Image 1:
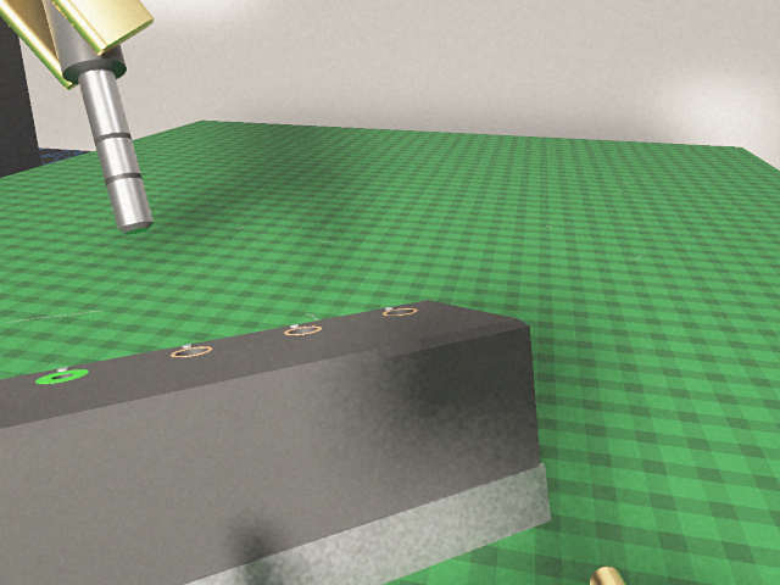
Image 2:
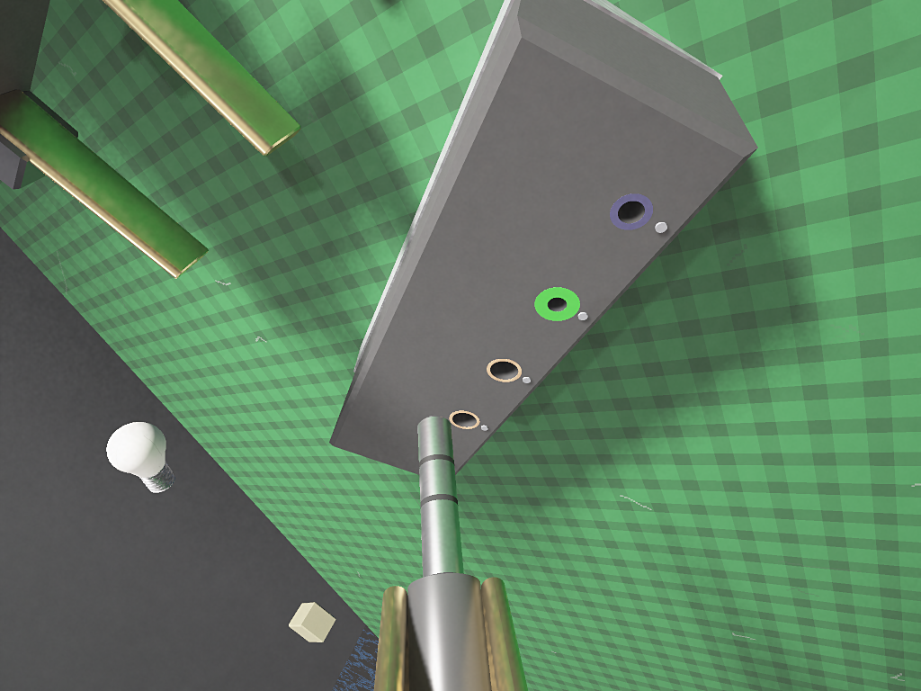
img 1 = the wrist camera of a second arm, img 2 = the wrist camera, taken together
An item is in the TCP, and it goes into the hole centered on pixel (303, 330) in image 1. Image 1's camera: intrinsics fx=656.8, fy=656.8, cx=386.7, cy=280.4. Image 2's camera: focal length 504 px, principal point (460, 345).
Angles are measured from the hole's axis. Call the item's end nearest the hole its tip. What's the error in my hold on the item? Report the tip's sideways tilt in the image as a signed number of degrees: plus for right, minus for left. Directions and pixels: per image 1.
7°

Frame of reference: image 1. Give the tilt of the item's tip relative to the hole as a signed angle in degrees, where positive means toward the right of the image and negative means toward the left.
+7°

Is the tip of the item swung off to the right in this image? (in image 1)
Yes.

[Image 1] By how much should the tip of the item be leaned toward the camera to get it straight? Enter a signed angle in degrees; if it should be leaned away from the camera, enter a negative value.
-11°

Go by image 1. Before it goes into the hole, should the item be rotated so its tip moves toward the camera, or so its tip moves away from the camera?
It should be rotated so its tip moves away from the camera.

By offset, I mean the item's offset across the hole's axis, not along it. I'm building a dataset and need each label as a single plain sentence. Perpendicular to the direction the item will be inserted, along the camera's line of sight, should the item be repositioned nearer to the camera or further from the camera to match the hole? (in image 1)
It should be repositioned further from the camera.

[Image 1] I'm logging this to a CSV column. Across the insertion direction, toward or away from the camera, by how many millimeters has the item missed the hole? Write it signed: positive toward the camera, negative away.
23.1

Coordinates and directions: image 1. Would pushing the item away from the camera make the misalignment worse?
No

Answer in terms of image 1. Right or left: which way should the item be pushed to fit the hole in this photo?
It should be pushed to the right.

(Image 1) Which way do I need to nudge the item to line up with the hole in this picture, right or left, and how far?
Right, 29.7 mm
